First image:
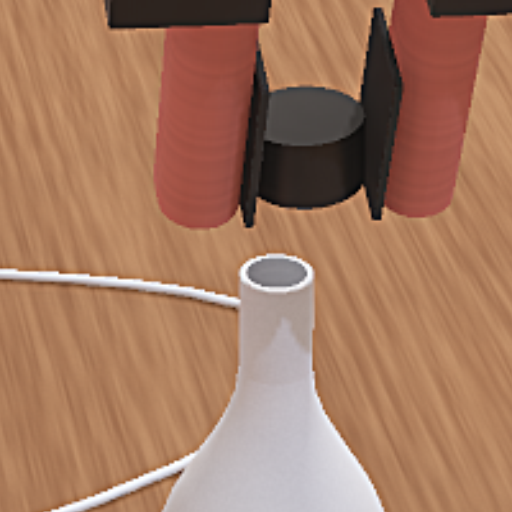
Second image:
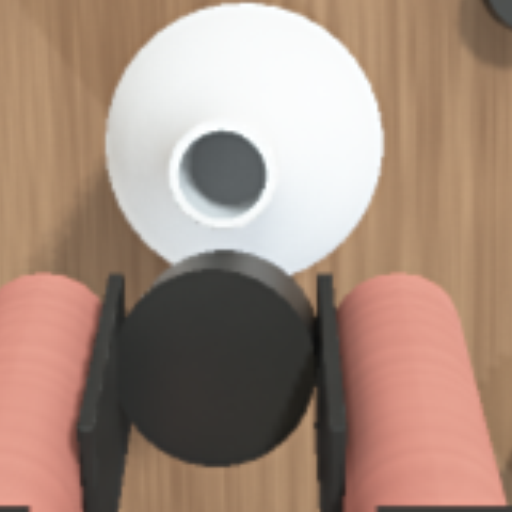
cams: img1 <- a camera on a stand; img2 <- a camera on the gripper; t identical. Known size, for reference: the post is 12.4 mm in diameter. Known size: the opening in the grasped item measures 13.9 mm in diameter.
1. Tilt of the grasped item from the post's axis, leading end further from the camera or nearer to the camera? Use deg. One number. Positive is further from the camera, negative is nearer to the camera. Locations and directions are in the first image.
2.2

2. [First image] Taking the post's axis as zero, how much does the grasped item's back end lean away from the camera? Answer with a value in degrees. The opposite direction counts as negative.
-2.2
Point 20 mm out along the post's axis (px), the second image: (211, 190)
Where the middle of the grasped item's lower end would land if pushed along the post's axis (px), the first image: (303, 316)

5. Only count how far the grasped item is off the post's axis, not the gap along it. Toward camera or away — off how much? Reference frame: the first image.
14 mm toward the camera.
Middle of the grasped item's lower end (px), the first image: (305, 179)
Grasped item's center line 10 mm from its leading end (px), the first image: (304, 123)
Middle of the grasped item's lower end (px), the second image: (226, 342)
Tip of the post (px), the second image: (222, 175)
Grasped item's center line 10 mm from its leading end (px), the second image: (215, 366)
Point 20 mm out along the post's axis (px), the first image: (277, 166)
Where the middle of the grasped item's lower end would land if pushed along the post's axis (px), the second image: (237, 301)
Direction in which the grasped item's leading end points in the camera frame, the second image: [0.07, -0.23, 0.97]

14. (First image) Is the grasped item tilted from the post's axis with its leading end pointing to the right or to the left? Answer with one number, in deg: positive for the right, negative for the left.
2.2

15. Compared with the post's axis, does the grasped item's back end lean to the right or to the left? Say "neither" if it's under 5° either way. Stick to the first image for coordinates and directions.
neither
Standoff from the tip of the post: 25 mm

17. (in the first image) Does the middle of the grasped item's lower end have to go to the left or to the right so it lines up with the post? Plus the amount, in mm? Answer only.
Left, 4 mm

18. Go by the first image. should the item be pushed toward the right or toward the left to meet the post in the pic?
toward the left
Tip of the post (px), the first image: (276, 272)
